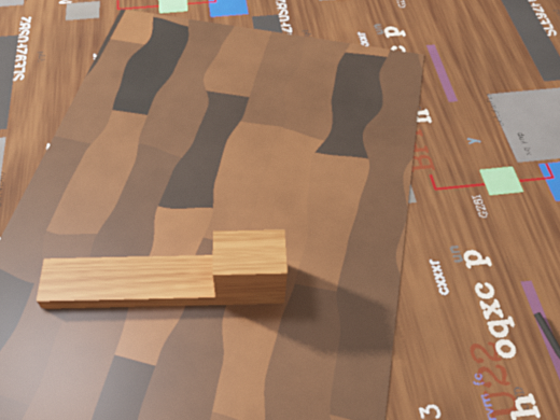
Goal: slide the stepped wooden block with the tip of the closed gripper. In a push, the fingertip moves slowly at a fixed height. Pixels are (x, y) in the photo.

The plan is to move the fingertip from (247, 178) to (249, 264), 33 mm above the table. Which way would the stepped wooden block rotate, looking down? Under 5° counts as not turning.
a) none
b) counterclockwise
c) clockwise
c
